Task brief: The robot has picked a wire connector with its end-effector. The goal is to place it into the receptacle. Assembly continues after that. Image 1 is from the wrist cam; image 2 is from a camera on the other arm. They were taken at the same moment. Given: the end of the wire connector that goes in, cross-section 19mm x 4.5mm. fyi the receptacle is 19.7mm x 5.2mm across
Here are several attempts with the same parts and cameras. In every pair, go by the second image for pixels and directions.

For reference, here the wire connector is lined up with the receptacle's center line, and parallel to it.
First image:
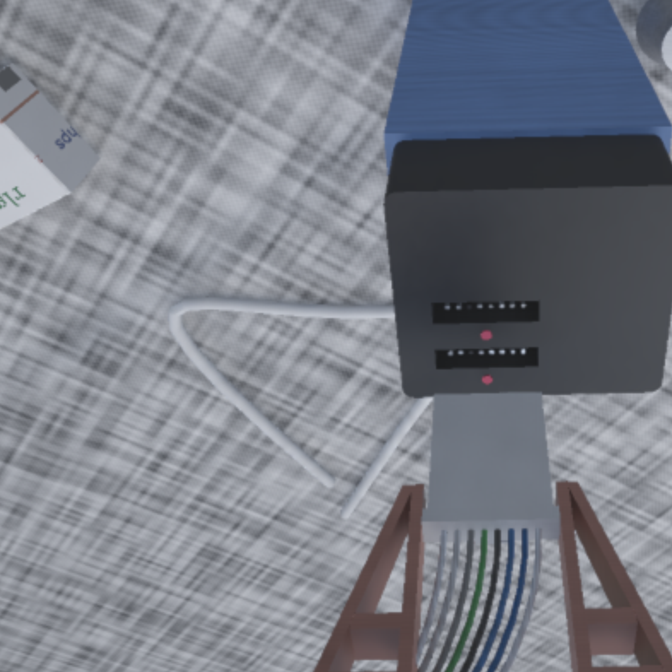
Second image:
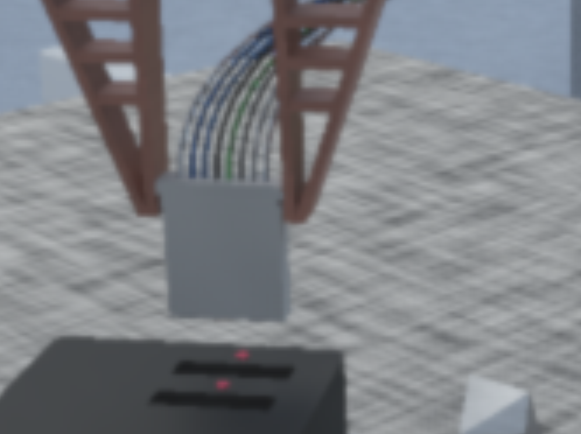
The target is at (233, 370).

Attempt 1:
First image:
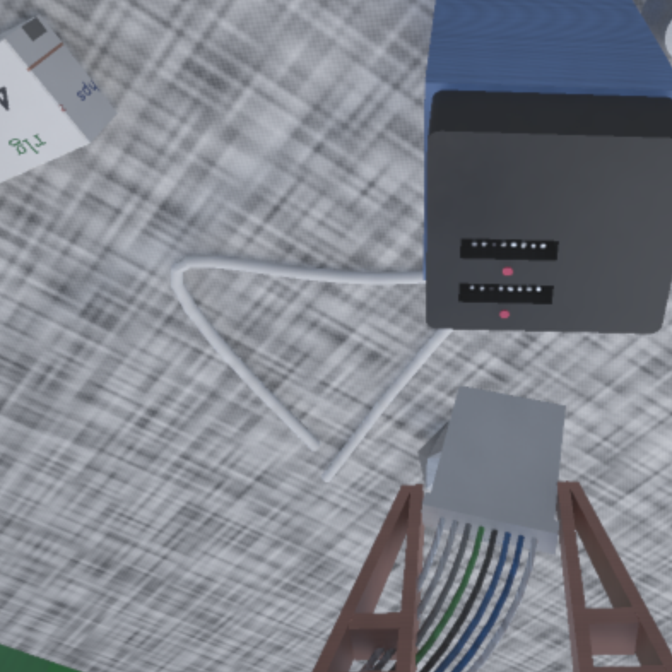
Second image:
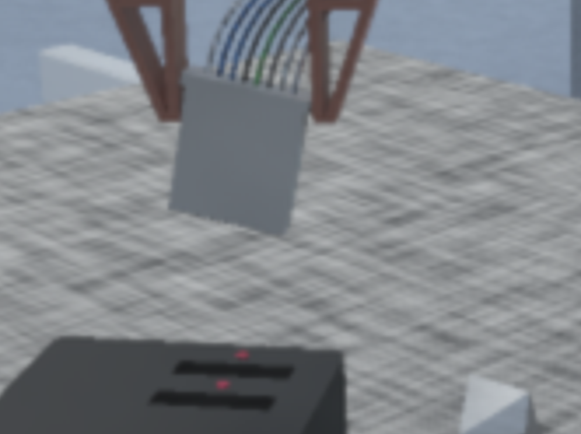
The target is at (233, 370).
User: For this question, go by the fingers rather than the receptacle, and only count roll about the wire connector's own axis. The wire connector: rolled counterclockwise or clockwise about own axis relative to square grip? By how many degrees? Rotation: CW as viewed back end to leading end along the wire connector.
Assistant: Clockwise, 4 deg
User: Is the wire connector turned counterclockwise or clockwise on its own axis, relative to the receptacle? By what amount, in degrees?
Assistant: 0 deg
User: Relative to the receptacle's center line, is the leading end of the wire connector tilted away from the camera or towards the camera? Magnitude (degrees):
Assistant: Away, 4 deg
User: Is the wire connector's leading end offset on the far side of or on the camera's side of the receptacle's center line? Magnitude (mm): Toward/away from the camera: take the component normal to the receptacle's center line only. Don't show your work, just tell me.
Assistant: Far side, 1.9 mm
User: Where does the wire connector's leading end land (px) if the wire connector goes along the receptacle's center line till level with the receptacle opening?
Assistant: (237, 365)
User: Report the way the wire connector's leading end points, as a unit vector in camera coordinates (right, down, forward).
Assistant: [-0.20, 0.92, 0.33]
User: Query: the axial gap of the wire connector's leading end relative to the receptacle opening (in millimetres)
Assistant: 25.4 mm

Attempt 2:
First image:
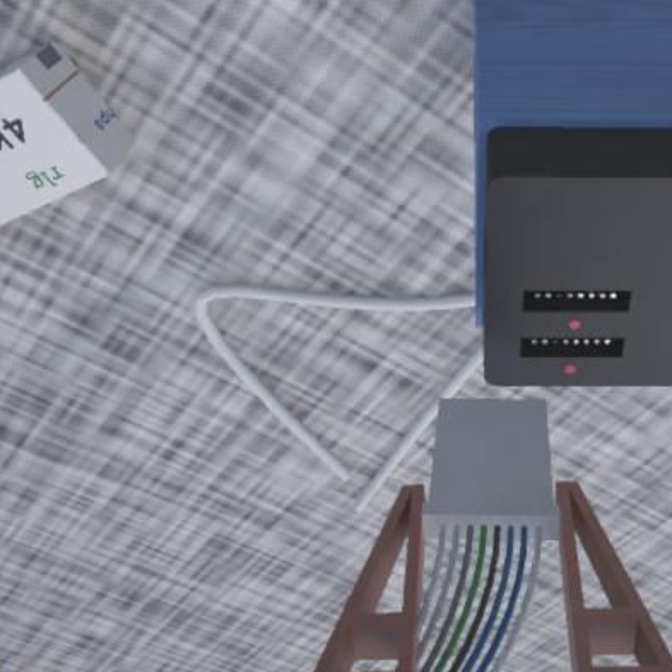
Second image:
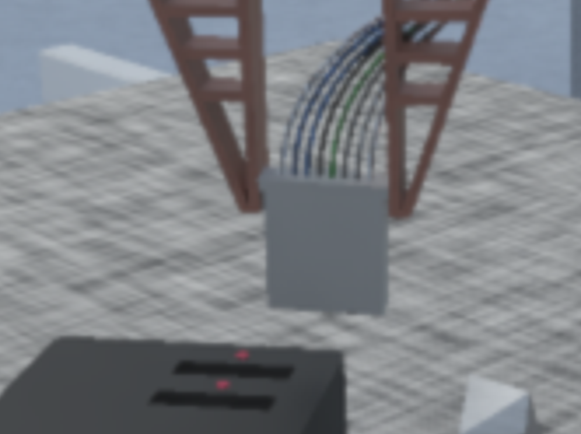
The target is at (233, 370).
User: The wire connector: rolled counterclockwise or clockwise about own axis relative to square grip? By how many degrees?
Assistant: 0 deg
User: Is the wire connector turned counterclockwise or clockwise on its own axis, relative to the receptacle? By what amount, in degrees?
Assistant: Counterclockwise, 2 deg
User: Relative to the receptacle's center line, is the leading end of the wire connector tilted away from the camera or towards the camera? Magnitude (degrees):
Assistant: Away, 6 deg
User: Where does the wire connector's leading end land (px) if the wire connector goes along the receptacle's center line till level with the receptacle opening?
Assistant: (330, 365)
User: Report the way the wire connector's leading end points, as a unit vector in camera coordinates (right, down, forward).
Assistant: [-0.03, 0.91, 0.40]
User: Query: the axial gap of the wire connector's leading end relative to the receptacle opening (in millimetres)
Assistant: 10.4 mm

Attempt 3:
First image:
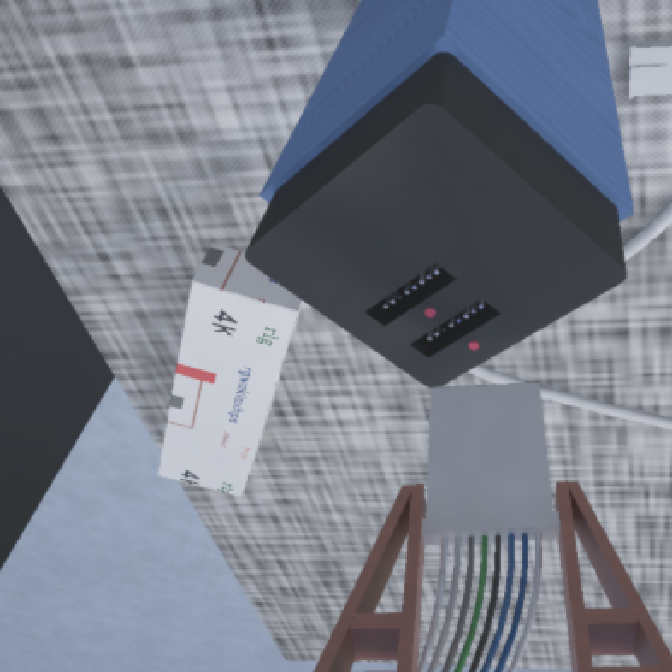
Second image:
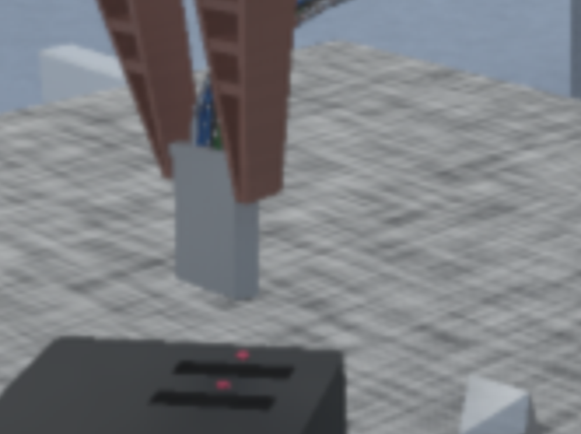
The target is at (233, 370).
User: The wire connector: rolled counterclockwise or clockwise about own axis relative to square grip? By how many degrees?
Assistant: Counterclockwise, 1 deg
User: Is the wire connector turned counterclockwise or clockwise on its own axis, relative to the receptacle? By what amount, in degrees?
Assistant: Clockwise, 42 deg
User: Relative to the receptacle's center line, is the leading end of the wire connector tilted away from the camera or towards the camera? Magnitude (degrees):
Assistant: Towards, 8 deg
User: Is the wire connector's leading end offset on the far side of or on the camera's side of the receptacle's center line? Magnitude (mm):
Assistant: Far side, 6.5 mm
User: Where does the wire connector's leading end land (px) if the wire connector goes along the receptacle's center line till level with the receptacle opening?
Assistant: (220, 355)
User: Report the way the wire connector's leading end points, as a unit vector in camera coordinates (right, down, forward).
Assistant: [-0.02, 0.99, 0.16]
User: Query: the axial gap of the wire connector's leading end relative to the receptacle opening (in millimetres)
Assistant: 11.9 mm

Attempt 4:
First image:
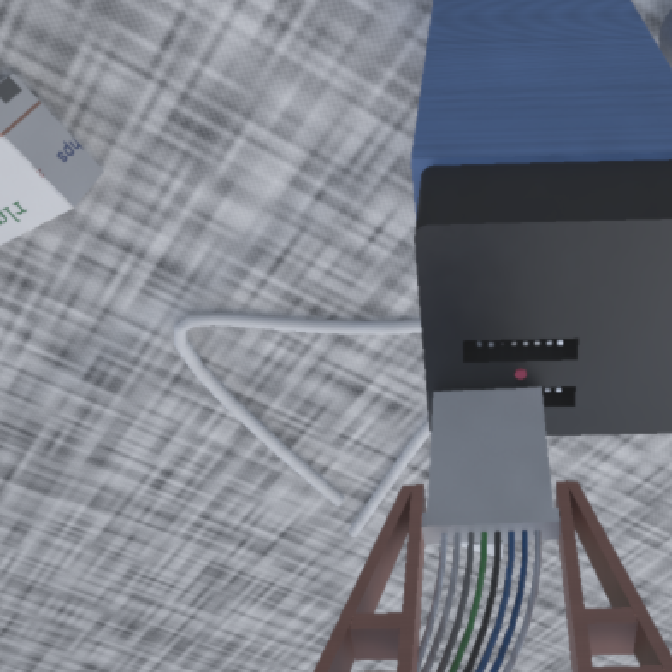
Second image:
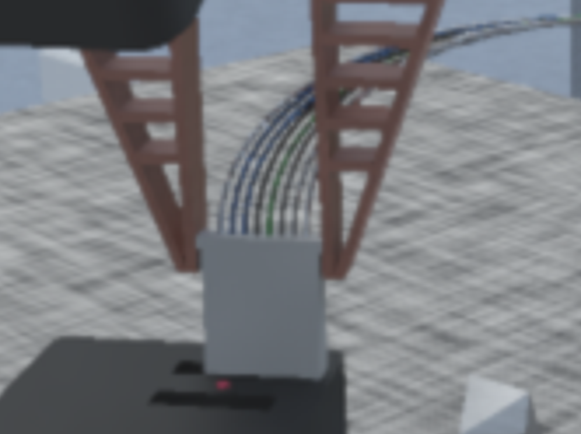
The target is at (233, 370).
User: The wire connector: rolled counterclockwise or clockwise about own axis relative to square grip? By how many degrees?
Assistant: Counterclockwise, 2 deg
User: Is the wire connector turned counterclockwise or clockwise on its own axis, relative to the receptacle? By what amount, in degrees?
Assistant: Counterclockwise, 2 deg
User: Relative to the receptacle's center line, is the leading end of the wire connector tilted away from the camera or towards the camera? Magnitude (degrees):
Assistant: Towards, 4 deg
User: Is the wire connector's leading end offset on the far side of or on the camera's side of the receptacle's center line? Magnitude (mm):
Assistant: Camera's side, 2.6 mm
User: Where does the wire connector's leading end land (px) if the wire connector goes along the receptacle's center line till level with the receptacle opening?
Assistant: (266, 374)
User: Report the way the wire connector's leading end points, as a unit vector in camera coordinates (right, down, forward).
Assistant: [-0.01, 0.97, 0.24]
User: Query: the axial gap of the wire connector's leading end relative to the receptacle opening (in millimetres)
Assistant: 0.3 mm
